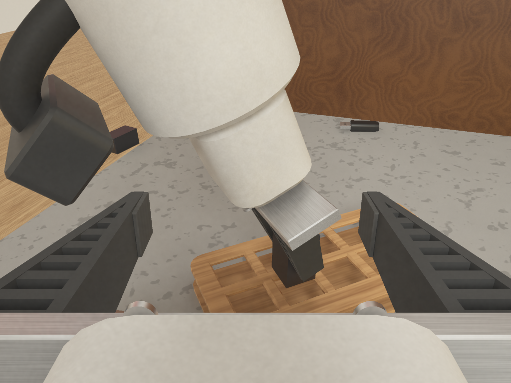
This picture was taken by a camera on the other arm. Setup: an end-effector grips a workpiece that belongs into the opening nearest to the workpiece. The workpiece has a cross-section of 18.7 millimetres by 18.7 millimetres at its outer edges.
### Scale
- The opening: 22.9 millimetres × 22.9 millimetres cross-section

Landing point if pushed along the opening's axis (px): x=292, y=287
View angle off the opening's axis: 46°
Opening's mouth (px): x=298, y=284
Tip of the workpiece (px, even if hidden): x=292, y=273
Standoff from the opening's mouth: 10.8 mm
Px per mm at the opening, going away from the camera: 1.2
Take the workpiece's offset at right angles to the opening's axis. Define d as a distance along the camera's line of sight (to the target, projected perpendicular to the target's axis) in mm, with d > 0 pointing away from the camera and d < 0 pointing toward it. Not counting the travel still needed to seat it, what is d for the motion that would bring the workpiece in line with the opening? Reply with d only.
2.2
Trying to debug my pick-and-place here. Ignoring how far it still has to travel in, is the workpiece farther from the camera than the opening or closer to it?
Closer
